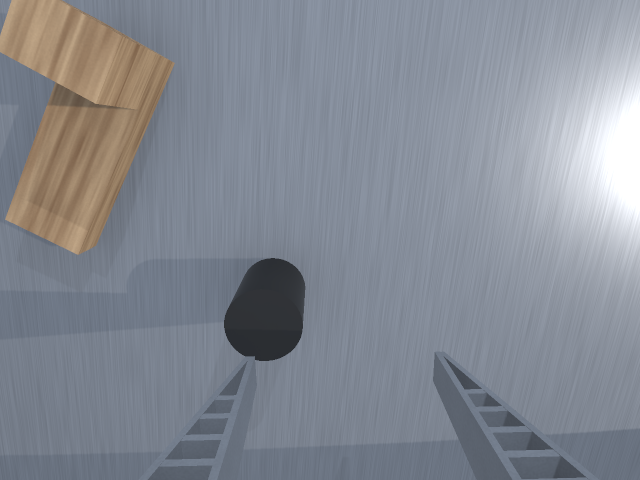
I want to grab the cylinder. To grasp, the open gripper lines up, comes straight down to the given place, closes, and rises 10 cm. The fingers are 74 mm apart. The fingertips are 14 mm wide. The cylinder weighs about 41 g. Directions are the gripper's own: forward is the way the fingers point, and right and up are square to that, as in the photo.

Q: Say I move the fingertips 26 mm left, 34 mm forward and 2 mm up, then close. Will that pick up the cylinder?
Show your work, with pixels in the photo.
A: Open fingertips: (212, 329) and (361, 325)
Their height above the table: 30 mm
Way in: clear.
The fingers overlap it by 16 mm from their tips.
Width at the pads: 34 mm
Once gripped, the pads press on it about 10° from head-on.
Weight: about 41 g
Center of mass: (269, 305), 9 mm horizontally from the middle of where it's gripped
The pads can hold that.
Answer: Yes.
